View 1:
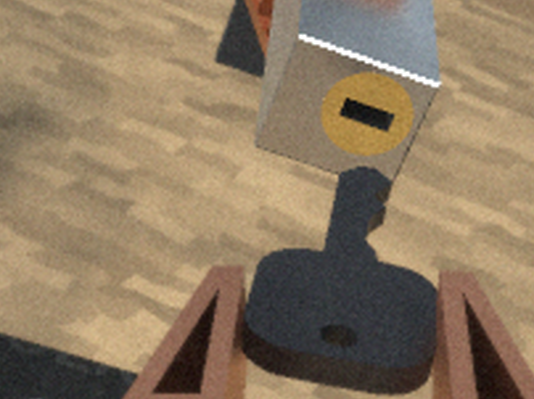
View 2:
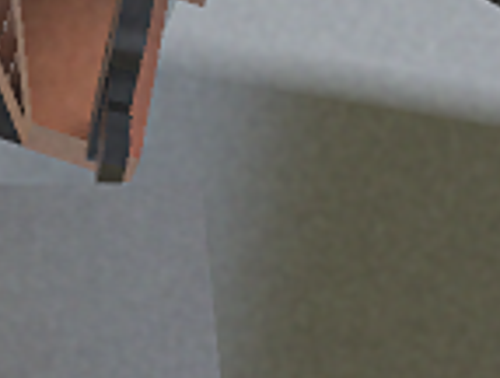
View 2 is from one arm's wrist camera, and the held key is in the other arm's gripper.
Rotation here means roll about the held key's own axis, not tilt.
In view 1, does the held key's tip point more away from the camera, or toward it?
Away
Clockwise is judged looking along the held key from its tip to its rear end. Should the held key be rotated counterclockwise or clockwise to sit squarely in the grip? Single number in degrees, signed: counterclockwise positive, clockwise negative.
-8
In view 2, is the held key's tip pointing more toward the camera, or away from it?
Toward
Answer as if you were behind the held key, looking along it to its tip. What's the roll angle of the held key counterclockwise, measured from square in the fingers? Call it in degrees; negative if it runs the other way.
-8
